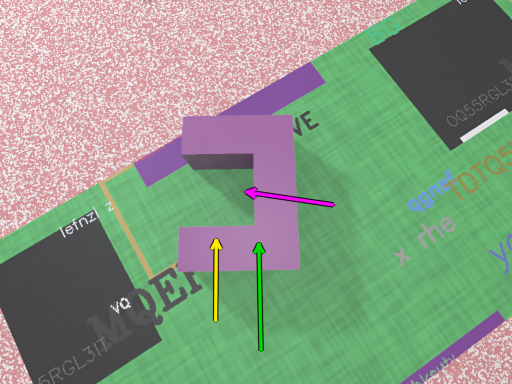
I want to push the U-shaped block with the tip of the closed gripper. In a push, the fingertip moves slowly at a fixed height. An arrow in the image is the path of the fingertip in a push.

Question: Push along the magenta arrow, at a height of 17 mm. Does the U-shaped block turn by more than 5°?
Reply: No.
